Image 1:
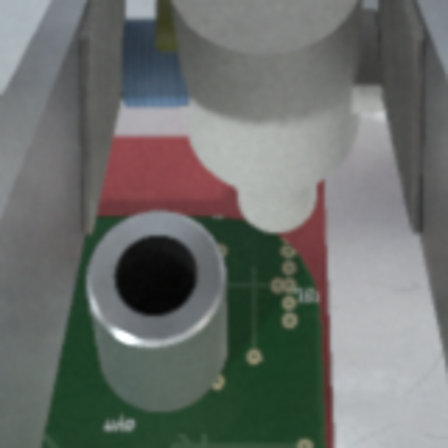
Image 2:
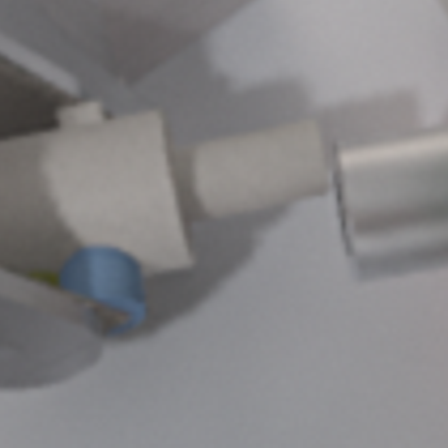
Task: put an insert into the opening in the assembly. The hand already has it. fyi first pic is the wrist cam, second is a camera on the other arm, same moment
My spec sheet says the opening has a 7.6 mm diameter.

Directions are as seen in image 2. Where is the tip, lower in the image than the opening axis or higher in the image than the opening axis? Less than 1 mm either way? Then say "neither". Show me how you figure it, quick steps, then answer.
Tip at (323,156), opening at (341,213)
Gap along the axis ≈ 0.3 mm
Pushed straight in, it lands at (326,155)
Its miss has a component of 59.2 px up in the image
Scale that way ≈ 10.86 px/mm
Offset = 59.2 / 10.86 = 5.5 mm
So: Higher

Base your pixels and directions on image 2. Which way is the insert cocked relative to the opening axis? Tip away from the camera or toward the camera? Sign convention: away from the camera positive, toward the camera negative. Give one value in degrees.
0

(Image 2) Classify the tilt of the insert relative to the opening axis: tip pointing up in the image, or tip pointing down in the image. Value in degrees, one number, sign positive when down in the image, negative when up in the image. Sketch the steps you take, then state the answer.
Tip at (323,156)
20 mm back along its center line: (117,199)
If it were straight, that would be at (115,189)
The difference has a component of 10.2 px down in the image
At about 10.52 px/mm, that's 10.2 / 10.52 = 1.0 mm
Its rear end leans asin(1.0 / 20) = 3° that way, so its tip points up in the image
So: -3

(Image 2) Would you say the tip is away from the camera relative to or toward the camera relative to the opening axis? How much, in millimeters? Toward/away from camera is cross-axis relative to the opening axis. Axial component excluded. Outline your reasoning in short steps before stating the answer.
Image 2: tip at (323,156), opening at (341,213)
Image 1: tip at (277,197), opening at (156,274)
Let g be the gap along the axis, d the offset away from image 2's camera, and s the offset downward in image 2
s ≈ -5.5 mm
In image 2 it looks 0.8 mm out along the axis: 1.0 g + 0.04 d = 0.8
In image 1 it looks 5.2 mm out along the axis: 0.42 g + 0.69 d + 0.59 s = 5.2
Solving: g = 0.3 mm, d = 12.0 mm
So: Away, 12.0 mm

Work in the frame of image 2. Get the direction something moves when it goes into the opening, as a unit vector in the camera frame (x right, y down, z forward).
[0.98, -0.16, 0.11]

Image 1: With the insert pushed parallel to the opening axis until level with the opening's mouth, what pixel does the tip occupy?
(277,199)

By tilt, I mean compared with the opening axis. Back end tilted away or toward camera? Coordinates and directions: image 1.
away
